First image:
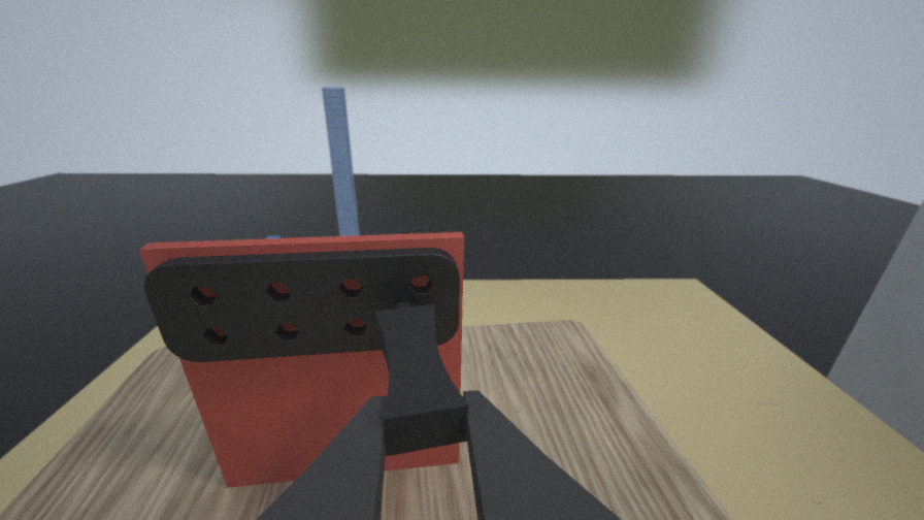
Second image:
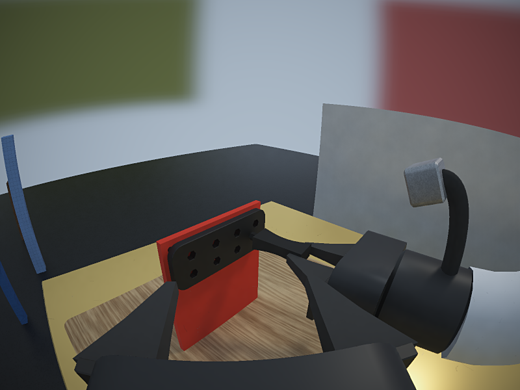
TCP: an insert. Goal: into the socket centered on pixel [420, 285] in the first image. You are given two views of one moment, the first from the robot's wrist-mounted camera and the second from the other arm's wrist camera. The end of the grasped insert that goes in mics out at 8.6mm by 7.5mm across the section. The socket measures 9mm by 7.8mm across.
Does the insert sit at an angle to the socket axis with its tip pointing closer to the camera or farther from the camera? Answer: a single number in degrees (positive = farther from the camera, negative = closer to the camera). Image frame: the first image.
-1

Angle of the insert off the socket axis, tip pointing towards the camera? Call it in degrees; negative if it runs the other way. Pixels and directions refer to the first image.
+1

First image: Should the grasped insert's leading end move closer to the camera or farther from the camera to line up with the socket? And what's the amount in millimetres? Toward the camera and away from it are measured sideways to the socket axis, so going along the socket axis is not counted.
closer, 11 mm

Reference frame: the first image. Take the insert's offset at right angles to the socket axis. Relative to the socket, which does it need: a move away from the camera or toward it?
toward

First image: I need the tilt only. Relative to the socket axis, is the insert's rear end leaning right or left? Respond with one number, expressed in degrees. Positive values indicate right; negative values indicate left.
+6

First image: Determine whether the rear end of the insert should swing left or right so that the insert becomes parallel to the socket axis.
left
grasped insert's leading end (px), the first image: (403, 309)
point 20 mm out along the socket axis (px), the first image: (423, 312)
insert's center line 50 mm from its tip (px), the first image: (421, 404)
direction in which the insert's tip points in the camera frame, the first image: [-0.22, -0.44, 0.87]
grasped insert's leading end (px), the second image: (251, 235)
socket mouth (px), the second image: (255, 223)
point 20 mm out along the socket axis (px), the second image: (271, 229)
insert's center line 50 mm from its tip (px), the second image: (296, 252)
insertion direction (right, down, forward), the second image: [-0.78, -0.24, 0.58]
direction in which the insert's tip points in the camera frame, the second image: [-0.84, -0.23, 0.50]
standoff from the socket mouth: 1 mm
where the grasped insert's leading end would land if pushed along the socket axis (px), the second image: (250, 235)
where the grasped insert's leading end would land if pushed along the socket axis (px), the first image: (403, 309)

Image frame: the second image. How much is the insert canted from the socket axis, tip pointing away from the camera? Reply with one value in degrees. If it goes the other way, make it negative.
-5

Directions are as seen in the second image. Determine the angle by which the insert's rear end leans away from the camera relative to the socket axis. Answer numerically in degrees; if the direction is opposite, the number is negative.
+5

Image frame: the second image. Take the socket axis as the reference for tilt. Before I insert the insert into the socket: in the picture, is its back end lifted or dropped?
Lifted

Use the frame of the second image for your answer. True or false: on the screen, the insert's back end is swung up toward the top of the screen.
True
